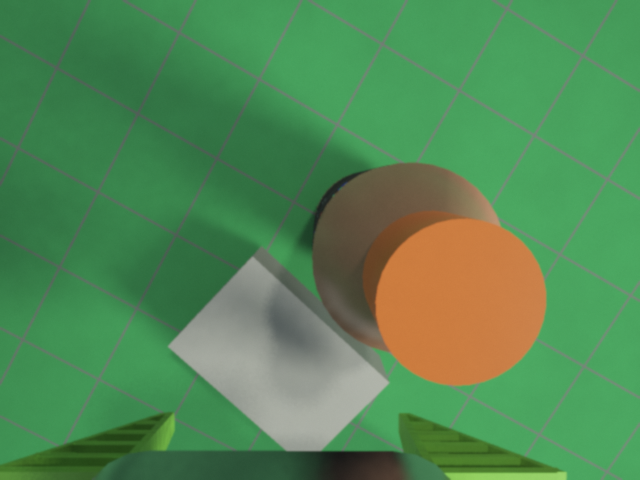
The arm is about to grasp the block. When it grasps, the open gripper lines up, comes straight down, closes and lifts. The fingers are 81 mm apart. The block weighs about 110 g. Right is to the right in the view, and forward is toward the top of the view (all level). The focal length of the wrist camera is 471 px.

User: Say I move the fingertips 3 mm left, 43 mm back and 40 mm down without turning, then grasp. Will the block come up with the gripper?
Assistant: No

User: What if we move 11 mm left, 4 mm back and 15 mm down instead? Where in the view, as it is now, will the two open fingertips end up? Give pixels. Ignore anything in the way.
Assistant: [157, 411] and [363, 412]

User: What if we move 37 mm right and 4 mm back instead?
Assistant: [277, 431] and [499, 432]

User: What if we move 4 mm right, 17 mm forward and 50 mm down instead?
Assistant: [214, 333] and [389, 334]
